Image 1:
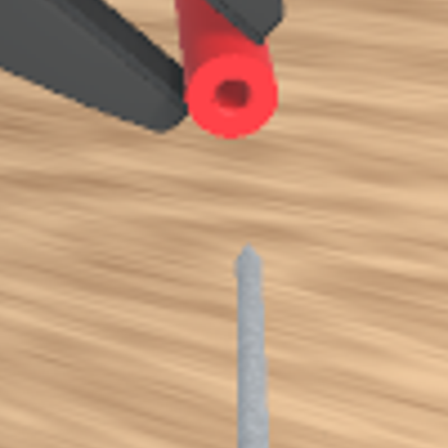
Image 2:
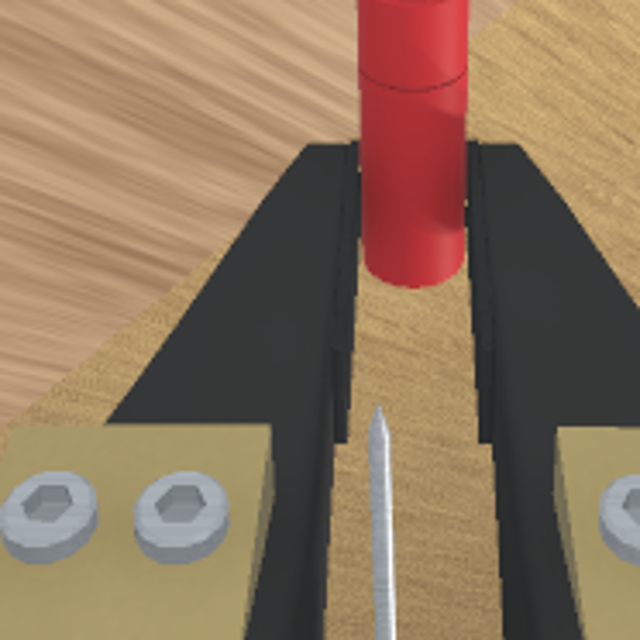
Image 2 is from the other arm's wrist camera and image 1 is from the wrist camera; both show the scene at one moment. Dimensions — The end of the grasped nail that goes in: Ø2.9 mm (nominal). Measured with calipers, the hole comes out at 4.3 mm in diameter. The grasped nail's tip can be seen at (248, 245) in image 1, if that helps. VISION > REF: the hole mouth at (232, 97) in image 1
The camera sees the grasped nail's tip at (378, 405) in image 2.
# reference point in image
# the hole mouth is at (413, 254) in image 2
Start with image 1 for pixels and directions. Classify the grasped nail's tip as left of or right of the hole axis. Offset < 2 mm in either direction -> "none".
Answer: none
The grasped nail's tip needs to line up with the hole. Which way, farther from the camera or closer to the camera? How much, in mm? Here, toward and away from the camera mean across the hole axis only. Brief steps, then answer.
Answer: Image 1: leading end at (248, 245), hole at (232, 97)
Image 2: leading end at (378, 405), hole at (413, 254)
Let g be the gap along the axis, d the offset away from image 1's camera, and s the offset to the right in image 1
s ≈ -1.1 mm
In image 1 it looks 17.2 mm out along the axis: 0.44 g + 0.9 d + 0.01 s = 17.2
In image 2 it looks 18.7 mm out along the axis: 0.78 g - 0.5 d - 0.38 s = 18.7
Solving: g = 27.2 mm, d = 5.8 mm
Answer: 5.8 mm closer
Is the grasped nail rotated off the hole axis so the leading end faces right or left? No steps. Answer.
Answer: right
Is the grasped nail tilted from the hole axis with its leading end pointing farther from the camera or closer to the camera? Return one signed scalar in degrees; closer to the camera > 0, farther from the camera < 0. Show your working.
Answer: If it were straight, the grasped nail would be seen about 31° from end-on
It's seen about 25° from end-on
Its back end leans 31 - 25 = 6° closer to the camera, so its leading end points farther from the camera
Answer: -6
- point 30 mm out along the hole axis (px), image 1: (252, 212)
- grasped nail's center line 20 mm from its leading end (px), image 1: (250, 327)
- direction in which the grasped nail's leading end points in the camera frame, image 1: [0.00, -0.41, 0.91]
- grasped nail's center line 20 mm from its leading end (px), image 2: (382, 531)
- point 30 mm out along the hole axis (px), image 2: (413, 446)
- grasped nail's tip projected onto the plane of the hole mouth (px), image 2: (375, 232)
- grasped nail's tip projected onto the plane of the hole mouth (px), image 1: (230, 139)
